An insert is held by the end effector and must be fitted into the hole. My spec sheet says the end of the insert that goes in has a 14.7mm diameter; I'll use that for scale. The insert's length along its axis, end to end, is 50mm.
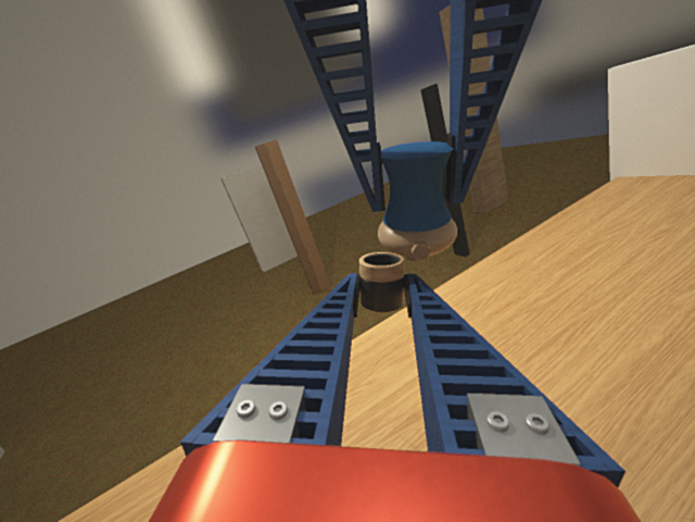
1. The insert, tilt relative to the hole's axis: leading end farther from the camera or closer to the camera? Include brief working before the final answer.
If it were straight, the insert would be seen about 71° from end-on
It's seen about 60° from end-on
Its rear end leans 71 - 60 = 11° closer to the camera, so its leading end points farther from the camera
Answer: Farther
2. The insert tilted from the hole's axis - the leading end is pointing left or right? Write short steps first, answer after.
Leading end at [416, 255]
30 mm back along its center line: [415, 196]
If it were straight, that would be at [418, 193]
The difference has a component of 3.5 px left
At about 2.3 px/mm, that's 3.5 / 2.3 = 1.5 mm
Its rear end leans asin(1.5 / 30) = 3° that way, so its leading end points right
Answer: Right
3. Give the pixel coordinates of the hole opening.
[381, 259]
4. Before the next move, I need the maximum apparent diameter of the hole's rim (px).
34 px
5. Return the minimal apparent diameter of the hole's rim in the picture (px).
12 px
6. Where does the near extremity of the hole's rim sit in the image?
[380, 265]
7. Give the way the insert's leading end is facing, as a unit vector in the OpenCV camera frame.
[0.13, 0.86, 0.49]
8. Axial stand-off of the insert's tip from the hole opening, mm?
1.2 mm
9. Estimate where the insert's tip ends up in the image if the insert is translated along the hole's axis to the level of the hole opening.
[416, 258]
